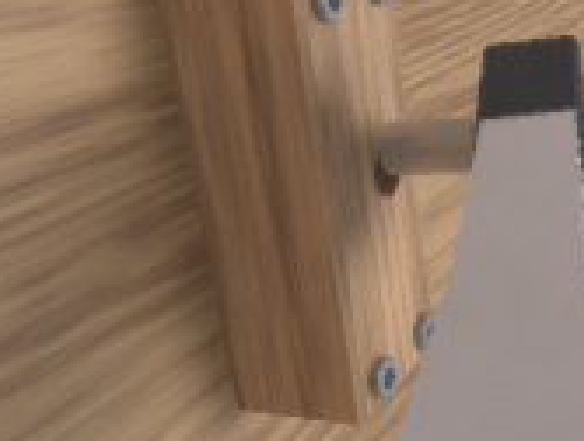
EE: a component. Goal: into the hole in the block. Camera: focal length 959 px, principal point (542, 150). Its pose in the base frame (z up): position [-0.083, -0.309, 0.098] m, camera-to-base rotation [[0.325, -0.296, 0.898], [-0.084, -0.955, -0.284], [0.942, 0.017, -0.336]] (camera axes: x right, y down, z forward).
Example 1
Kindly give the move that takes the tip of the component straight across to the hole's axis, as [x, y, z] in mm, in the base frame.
[2.3, -4.6, 0.0]
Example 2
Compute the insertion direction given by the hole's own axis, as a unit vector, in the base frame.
[0.00, 0.00, -1.00]
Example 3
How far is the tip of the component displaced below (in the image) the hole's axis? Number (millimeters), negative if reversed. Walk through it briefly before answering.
Tip at (392, 147), hole at (388, 170)
Gap along the axis ≈ 2.7 mm
Pushed straight in, it lands at (377, 147)
Its miss has a component of 23.1 px up in the image
Scale that way ≈ 6.36 px/mm
Offset = 23.1 / 6.36 = 3.6 mm
Final answer: -3.6
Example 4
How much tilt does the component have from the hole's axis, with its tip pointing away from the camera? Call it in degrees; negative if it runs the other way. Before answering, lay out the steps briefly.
If it were straight, the component would be seen about 62° from end-on
It's seen about 59° from end-on
Its tail end leans 62 - 59 = 3° closer to the camera, so its tip points farther from the camera
Final answer: +3
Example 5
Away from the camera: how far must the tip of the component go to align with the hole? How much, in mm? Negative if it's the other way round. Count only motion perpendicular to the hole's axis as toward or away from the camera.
+3.6
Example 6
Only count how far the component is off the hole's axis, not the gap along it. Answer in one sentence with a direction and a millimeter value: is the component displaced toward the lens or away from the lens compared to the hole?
It is displaced 3.6 mm toward the lens.
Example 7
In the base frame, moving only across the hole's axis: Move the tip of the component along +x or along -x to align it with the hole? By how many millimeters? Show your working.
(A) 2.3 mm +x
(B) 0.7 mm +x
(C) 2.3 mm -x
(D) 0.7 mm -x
Move down in the image ≈ 3.6 mm, along [-0.31, -0.95, 0.00]
Move farther from the camera ≈ 3.6 mm, along [0.95, -0.31, 0.00]
x: 3.6 × -0.31 + 3.6 × 0.95 = 2.3 mm
Final answer: A
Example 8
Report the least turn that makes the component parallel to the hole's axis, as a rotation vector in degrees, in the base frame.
[3, 2, 0]
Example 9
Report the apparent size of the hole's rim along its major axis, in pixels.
54 px
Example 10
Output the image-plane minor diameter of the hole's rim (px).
26 px
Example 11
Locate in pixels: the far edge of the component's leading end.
(406, 148)
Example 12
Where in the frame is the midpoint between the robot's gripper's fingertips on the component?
(542, 119)
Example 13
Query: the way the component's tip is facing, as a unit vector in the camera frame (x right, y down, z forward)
[-0.93, 0.03, 0.38]
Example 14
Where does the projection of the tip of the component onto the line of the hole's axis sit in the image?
(403, 171)
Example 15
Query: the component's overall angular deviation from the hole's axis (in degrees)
4°
